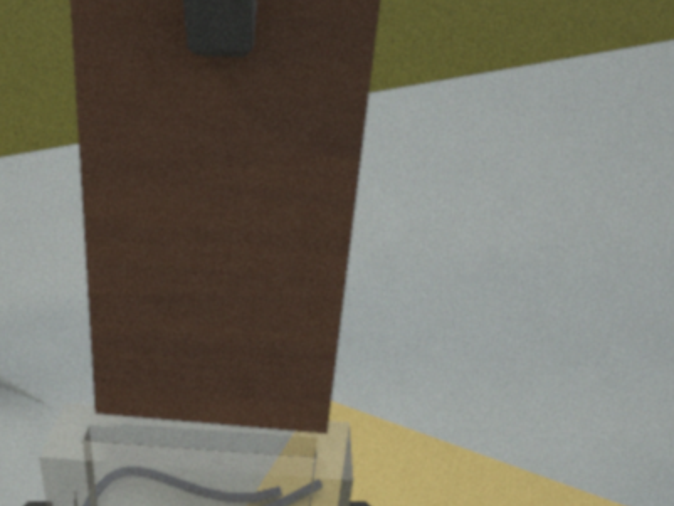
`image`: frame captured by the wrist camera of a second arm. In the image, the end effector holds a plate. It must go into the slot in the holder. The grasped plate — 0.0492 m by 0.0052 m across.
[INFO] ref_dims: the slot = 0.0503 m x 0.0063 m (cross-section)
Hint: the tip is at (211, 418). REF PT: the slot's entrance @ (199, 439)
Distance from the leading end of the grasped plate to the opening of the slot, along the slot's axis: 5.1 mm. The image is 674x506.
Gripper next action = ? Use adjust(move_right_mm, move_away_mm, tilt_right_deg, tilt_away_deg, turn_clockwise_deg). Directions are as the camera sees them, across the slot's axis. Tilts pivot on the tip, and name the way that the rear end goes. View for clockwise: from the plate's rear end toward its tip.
adjust(-2.4, -0.4, -1, -5, -1)
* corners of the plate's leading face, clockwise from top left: (101, 403), (327, 422), (327, 434), (94, 414)
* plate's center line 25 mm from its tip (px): (214, 305)
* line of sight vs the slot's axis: 55°
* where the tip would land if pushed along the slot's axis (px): (210, 438)
